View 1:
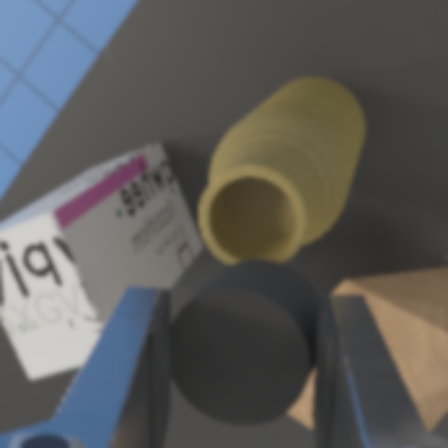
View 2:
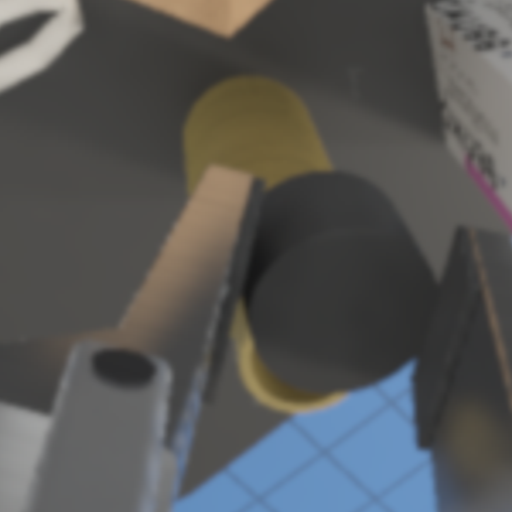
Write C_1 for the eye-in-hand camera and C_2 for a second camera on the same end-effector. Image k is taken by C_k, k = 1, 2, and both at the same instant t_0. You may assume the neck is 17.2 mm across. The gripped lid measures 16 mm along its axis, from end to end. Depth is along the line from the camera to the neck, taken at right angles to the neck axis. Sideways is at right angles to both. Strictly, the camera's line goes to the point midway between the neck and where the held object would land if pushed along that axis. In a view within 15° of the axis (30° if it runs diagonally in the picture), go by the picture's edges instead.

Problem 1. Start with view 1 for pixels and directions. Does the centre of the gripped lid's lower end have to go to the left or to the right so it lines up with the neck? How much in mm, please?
Left, 8.9 mm
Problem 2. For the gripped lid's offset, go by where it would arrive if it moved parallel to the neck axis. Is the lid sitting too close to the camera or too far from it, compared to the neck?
Too far
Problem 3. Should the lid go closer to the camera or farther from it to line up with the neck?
Closer
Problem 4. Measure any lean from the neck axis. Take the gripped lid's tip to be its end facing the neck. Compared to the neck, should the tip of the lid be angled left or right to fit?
Left.
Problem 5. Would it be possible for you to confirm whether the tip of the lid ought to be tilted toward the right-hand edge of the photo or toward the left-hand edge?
It ought to be tilted toward the left-hand edge.
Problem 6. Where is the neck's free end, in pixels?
(251, 220)
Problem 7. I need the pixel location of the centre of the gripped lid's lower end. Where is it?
(261, 322)
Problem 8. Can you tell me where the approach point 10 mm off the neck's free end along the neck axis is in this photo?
(239, 239)
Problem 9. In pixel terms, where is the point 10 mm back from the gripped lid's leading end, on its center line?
(245, 345)
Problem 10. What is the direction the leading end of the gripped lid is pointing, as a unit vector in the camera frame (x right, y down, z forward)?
[0.25, -0.20, 0.95]
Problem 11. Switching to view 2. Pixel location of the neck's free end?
(305, 359)
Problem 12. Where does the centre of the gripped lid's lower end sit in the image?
(318, 249)
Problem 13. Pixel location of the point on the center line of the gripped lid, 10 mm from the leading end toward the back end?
(335, 289)
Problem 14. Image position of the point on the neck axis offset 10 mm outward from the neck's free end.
(316, 400)
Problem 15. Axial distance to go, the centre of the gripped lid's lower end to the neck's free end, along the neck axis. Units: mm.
1.8 mm
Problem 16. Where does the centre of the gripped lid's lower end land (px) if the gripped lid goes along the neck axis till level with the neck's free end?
(316, 243)
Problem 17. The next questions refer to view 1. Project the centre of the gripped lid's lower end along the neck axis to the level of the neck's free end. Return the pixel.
(263, 318)
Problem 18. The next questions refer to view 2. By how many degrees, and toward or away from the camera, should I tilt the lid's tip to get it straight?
4 degrees, away from the camera.
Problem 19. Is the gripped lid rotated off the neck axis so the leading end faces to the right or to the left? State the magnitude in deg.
Left, 2°
